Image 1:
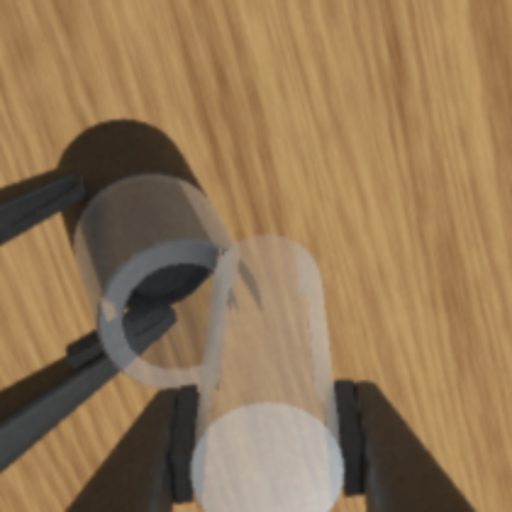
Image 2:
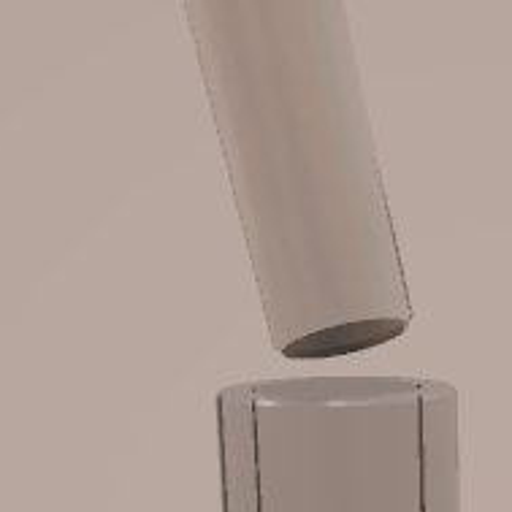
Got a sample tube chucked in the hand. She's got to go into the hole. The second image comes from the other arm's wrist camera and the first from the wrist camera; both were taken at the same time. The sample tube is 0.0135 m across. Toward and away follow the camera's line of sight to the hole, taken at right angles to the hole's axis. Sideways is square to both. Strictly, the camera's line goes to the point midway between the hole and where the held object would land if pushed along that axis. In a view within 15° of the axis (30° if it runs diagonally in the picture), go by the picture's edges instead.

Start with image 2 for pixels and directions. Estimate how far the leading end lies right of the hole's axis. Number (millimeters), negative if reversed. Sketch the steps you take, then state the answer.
Leading end at (345, 338), hole at (337, 387)
Gap along the axis ≈ 3.4 mm
Pushed straight in, it lands at (346, 374)
Its miss has a component of 10.0 px right
Scale that way ≈ 11.07 px/mm
Offset = 10.0 / 11.07 = 0.9 mm
Answer: 0.9

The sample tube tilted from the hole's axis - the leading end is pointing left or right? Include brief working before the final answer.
Leading end at (345, 338)
20 mm back along its center line: (292, 118)
If it were straight, that would be at (337, 112)
The difference has a component of 44.4 px left
At about 11.29 px/mm, that's 44.4 / 11.29 = 3.9 mm
Its tail end leans asin(3.9 / 20) = 11° that way, so its leading end points right
Answer: Right

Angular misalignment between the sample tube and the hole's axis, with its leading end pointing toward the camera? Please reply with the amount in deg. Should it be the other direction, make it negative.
-9

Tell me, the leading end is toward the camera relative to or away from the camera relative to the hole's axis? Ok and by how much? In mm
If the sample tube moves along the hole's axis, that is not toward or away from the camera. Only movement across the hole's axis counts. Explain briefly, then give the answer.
Image 2: leading end at (345, 338), hole at (337, 387)
Image 1: leading end at (267, 284), hole at (181, 317)
Let g be the gap along the axis, d the offset away from image 2's camera, and s the offset to the right in image 2
s ≈ 0.9 mm
In image 2 it looks 4.6 mm out along the axis: 0.99 g + 0.11 d = 4.6
In image 1 it looks 11.4 mm across the axis (right is positive): 0.98 d + 0.19 s = 11.4
Solving: g = 3.4 mm, d = 11.5 mm
Answer: 11.5 mm away
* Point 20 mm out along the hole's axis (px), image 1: (213, 390)
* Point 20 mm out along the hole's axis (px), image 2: (327, 146)
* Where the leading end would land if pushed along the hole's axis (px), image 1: (260, 273)

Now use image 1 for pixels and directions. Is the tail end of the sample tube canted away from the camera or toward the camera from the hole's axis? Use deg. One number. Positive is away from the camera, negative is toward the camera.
-10

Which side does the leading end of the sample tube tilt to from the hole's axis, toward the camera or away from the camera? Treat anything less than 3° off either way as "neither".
Away
